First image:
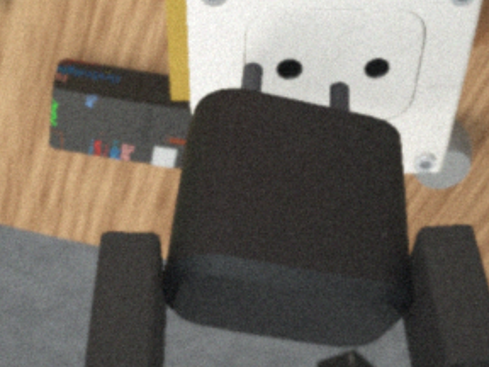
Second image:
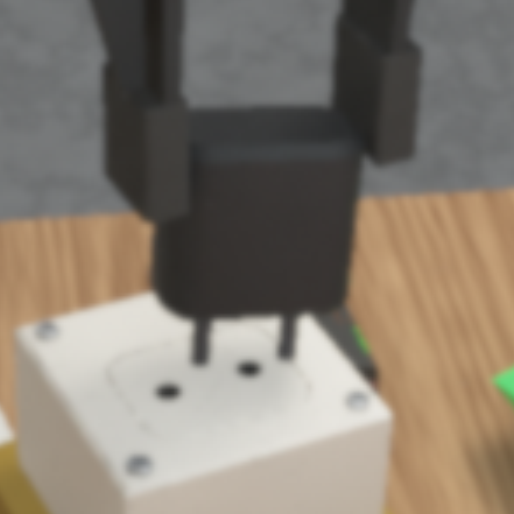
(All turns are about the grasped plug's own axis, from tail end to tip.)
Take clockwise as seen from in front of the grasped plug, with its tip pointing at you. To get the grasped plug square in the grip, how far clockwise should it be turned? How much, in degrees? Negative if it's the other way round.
+13

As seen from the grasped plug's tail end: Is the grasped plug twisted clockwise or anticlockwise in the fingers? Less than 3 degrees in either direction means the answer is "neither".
clockwise

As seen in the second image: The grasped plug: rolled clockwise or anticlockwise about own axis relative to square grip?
clockwise
